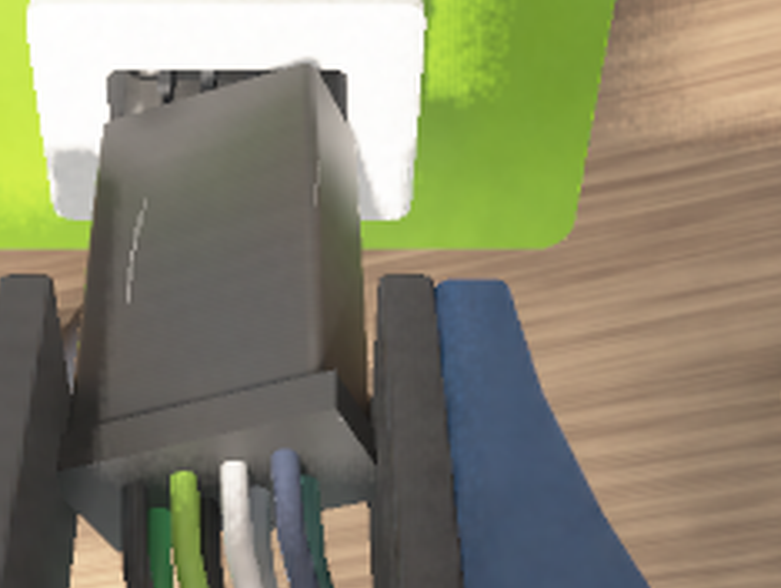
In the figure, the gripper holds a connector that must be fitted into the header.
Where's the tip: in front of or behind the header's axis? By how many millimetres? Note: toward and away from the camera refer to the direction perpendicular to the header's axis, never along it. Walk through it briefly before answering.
Tip at (229, 132), header at (228, 123)
Gap along the axis ≈ 0.6 mm
Pushed straight in, it lands at (230, 125)
Its miss has a component of 1.5 px away from the viewer
Scale that way ≈ 13.23 px/mm
Offset = 1.5 / 13.23 = 0.1 mm
So: 0.1 mm behind
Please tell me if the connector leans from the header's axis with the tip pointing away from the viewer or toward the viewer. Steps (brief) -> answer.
Tip at (229, 132)
20 mm back along its center line: (221, 438)
If it were straight, that would be at (217, 415)
The difference has a component of 24.7 px away from the viewer
At about 13.2 px/mm, that's 24.7 / 13.2 = 1.9 mm
Its tail end leans asin(1.9 / 20) = 5° that way, so its tip points toward the viewer
So: toward
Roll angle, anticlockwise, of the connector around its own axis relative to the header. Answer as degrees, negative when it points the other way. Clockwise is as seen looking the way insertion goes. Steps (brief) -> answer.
Across its tip, its midline runs from (127, 161) to (336, 101)
Matched to the header, that would run from (115, 132) to (344, 131)
So it's rolled about 22° anticlockwise
So: 22
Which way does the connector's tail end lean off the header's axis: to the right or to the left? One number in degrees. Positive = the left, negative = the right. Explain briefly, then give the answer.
Tip at (229, 132)
20 mm back along its center line: (221, 438)
If it were straight, that would be at (217, 415)
The difference has a component of 5.0 px to the right
At about 21.3 px/mm, that's 5.0 / 21.3 = 0.2 mm
Its tail end leans asin(0.2 / 20) = 1° that way, so its tip points to the left
So: -1
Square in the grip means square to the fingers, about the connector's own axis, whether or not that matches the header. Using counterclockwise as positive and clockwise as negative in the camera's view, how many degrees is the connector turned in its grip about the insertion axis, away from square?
+22°
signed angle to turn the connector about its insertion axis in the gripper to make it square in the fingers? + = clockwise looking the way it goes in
+22°
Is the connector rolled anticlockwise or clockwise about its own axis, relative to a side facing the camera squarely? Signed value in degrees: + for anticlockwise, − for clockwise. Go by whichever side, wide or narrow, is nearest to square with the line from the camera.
25
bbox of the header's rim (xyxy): [103, 67, 350, 175]
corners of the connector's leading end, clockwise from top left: (97, 120), (312, 56), (359, 144), (155, 200)
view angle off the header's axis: 41°
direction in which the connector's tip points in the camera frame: [-0.01, -0.72, 0.69]
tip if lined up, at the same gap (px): (228, 130)
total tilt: 5°
